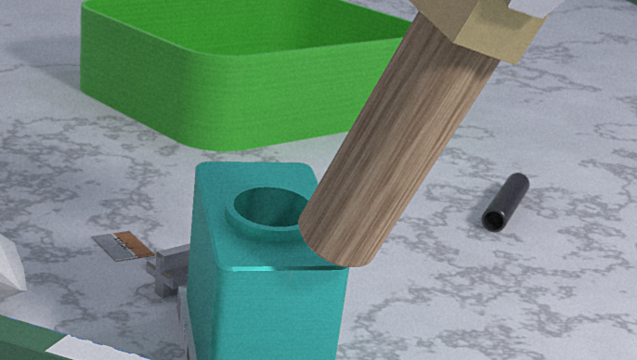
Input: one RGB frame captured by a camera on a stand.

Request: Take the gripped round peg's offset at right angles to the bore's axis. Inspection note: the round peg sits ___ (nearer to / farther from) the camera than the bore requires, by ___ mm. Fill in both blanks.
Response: Nearer to, 29.7 mm
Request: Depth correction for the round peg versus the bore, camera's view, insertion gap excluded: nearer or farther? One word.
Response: farther
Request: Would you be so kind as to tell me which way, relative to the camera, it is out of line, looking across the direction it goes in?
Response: Toward the camera
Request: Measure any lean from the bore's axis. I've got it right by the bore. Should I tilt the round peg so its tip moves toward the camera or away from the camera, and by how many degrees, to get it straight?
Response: Tip toward the camera, 6°
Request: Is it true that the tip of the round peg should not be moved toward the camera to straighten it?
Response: No
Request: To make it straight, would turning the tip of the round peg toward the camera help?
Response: Yes
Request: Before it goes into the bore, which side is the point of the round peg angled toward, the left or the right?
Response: It's angled toward the left.
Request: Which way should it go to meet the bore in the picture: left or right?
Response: Left
